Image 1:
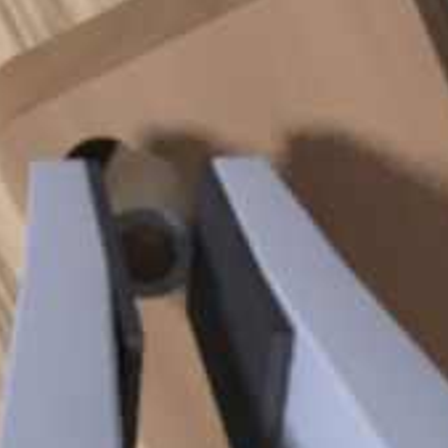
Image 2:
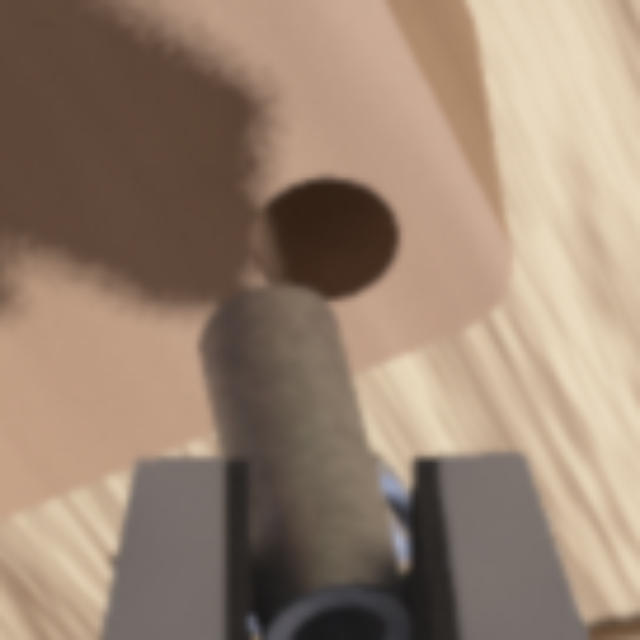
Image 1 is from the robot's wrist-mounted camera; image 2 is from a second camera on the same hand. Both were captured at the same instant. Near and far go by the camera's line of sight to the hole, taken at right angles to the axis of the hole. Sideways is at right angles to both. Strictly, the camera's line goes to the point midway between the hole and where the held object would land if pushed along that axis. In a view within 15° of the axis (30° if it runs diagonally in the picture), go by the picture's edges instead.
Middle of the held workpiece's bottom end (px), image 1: (145, 194)
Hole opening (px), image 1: (100, 175)
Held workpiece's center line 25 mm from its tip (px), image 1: (145, 251)
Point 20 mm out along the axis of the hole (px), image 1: (120, 234)
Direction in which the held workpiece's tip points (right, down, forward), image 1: [0.19, -0.24, 0.95]
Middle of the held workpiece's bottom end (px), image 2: (268, 339)
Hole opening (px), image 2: (325, 241)
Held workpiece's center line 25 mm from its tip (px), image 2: (335, 627)
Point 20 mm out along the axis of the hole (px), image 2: (337, 428)
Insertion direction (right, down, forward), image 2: [0.01, -0.75, 0.67]
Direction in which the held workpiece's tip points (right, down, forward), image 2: [-0.13, -0.80, 0.58]
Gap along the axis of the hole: 9.6 mm
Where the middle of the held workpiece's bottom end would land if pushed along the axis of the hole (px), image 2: (265, 253)
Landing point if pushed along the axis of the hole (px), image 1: (134, 168)
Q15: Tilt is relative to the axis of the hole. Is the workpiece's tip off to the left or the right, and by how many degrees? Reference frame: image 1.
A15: The right, 5.2°
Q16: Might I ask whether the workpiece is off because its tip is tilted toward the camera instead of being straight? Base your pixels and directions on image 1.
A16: No
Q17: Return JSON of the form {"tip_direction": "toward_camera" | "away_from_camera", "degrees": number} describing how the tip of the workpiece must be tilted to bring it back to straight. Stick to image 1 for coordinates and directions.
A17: {"tip_direction": "toward_camera", "degrees": 8.9}
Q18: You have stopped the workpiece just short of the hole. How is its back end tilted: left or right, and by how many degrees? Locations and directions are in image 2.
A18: Right, 7.8°
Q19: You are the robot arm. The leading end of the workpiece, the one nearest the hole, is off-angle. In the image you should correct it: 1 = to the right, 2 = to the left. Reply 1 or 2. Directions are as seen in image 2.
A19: 1
